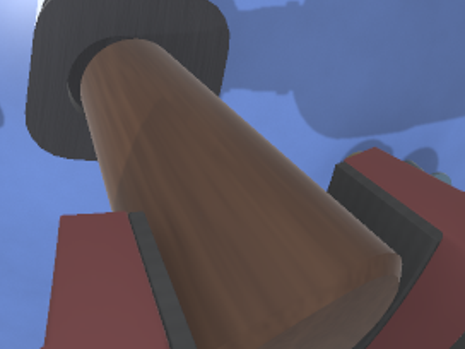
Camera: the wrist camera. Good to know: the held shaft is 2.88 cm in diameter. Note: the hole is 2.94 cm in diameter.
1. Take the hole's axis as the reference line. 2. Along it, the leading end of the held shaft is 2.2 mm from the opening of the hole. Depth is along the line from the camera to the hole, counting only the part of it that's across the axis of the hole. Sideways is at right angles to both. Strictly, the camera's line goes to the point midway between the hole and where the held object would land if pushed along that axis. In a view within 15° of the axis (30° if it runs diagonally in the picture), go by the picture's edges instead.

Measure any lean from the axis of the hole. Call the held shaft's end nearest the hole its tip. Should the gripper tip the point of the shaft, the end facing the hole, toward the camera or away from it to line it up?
Away from it

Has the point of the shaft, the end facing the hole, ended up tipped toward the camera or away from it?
Toward the camera

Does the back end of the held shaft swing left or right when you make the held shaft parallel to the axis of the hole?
Left

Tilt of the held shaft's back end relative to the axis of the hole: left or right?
Right
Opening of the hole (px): (117, 83)
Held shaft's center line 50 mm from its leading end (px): (190, 182)
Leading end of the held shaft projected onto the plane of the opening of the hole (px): (127, 81)
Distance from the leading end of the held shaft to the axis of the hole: 3 mm
